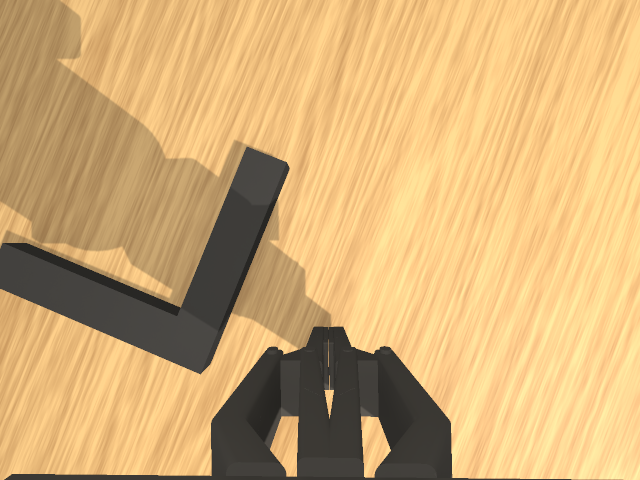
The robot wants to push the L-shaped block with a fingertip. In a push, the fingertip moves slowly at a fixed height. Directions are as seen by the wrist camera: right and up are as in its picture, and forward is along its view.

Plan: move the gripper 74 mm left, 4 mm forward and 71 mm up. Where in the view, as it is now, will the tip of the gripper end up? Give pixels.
(196, 218)

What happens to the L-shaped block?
It slides, and turns counterclockwise by about 30° (seen from above).

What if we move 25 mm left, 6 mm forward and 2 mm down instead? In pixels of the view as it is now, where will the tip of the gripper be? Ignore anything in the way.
(284, 346)

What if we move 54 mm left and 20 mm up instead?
(231, 310)

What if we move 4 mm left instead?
(321, 346)

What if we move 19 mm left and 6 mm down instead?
(294, 357)
